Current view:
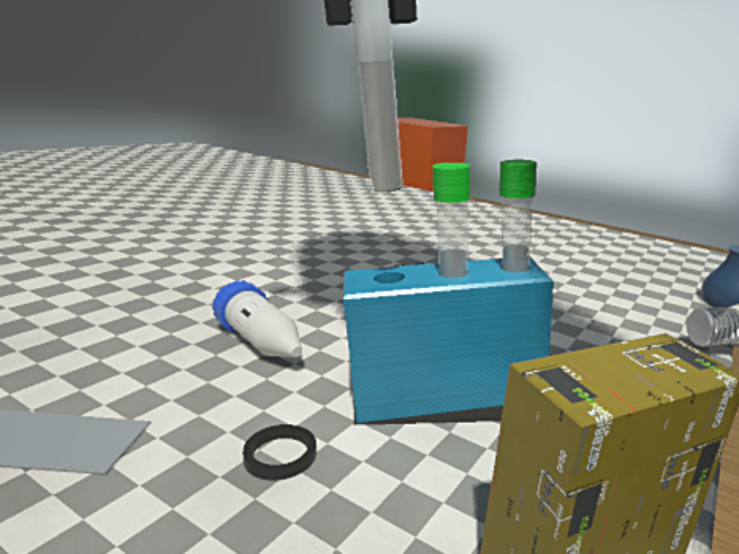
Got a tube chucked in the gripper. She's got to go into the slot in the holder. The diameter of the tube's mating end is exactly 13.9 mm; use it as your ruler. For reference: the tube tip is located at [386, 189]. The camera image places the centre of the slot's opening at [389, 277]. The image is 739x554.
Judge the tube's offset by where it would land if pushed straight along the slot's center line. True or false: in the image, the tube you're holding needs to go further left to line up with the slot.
True
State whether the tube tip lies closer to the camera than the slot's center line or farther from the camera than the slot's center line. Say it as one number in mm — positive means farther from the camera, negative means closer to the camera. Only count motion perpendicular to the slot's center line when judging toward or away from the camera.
-6.2
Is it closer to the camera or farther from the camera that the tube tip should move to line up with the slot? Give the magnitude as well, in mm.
Farther, 6.2 mm
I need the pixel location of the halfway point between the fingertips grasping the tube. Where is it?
[372, 23]
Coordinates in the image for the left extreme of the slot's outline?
[373, 278]
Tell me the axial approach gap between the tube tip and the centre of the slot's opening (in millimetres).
43.2 mm
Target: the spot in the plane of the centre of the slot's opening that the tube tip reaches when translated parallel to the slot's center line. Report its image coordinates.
[393, 282]
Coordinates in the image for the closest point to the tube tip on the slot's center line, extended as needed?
[382, 186]
